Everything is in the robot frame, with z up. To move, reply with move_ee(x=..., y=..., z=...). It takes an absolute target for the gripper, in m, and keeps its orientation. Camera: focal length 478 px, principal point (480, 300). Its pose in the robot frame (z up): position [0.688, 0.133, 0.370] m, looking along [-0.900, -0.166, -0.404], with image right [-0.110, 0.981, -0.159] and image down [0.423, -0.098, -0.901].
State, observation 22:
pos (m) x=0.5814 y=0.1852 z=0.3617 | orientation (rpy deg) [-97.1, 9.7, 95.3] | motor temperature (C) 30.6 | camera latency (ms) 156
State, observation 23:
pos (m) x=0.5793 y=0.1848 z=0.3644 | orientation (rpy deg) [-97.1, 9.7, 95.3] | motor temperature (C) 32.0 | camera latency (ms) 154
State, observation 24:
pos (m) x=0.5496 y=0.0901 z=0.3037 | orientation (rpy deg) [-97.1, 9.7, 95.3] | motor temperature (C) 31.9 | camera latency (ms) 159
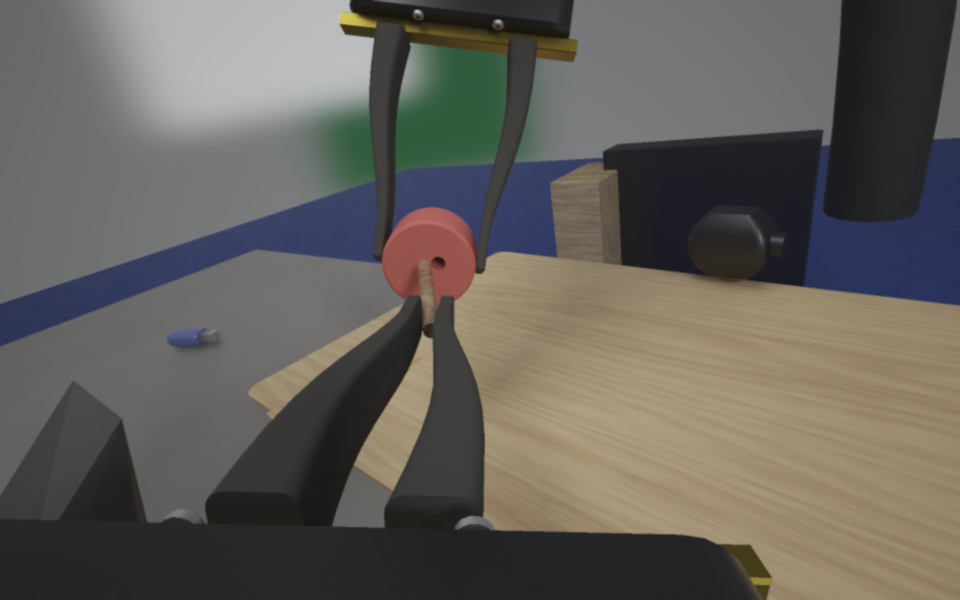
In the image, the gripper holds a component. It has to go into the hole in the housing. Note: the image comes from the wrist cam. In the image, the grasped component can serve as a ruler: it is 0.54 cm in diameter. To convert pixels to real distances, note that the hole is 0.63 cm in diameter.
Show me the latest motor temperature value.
31.9 C
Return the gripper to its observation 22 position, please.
move_ee(x=0.5814, y=0.1852, z=0.3617)
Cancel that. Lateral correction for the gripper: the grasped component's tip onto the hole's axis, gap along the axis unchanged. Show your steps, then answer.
Now at x=0.5496 y=0.0901 z=0.3037
Move by x=-0.0005 y=0.0044 z=-0.0025
x: 0.5496 - 0.0005 = 0.5491
y: 0.0901 + 0.0044 = 0.0945
z: 0.3037 - 0.0025 = 0.3012
=> move_ee(x=0.5491, y=0.0945, z=0.3012)
